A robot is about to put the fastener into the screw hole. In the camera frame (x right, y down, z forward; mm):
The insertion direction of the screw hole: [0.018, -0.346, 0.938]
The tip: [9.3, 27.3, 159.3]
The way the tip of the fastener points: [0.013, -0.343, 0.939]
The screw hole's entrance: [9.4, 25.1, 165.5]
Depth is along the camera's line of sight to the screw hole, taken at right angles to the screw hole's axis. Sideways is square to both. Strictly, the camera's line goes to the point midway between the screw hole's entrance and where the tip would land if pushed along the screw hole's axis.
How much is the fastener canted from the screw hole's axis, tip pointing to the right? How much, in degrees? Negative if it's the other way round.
0
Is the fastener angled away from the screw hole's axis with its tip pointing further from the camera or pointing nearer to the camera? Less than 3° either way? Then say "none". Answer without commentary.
none
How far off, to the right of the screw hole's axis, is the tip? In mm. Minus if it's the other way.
-0.1
